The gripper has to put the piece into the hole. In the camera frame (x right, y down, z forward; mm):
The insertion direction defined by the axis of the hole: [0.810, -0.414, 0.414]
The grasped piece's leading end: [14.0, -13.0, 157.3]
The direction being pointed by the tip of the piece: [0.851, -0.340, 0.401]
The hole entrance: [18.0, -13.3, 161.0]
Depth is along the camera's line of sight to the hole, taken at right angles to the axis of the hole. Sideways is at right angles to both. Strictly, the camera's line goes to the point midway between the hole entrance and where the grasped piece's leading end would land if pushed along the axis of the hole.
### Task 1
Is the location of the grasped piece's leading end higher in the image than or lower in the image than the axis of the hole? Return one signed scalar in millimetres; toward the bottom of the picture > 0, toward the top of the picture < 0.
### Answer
-2
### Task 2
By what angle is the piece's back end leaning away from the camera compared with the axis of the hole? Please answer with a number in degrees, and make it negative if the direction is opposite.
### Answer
1
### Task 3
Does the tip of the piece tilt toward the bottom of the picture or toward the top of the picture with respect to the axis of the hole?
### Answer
down
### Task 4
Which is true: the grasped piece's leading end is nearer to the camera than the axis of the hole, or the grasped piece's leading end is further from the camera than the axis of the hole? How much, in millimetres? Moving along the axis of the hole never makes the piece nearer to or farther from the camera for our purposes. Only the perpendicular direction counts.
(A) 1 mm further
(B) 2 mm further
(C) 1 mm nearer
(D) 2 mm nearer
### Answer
D
